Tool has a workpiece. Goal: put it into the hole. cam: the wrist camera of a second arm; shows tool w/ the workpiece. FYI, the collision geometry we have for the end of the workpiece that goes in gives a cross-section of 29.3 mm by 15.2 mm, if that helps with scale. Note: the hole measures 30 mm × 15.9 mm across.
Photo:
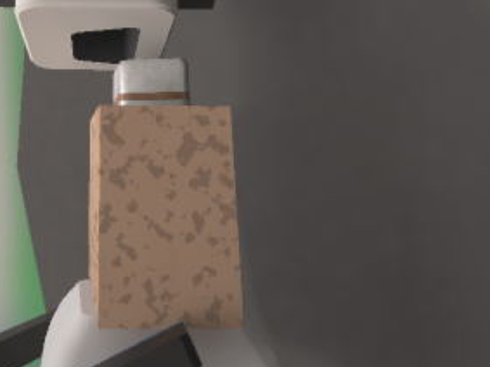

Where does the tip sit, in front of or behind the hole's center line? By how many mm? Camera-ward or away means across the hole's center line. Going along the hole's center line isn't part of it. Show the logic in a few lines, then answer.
Tip at (146, 67), hole at (104, 47)
Gap along the axis ≈ 4.8 mm
Pushed straight in, it lands at (146, 48)
Its miss has a component of 1.3 px away from the viewer
Scale that way ≈ 1.24 px/mm
Offset = 1.3 / 1.24 = 1.0 mm
=> 1.0 mm behind
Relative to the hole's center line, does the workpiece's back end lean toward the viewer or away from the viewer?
away
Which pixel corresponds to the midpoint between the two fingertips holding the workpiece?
(171, 303)
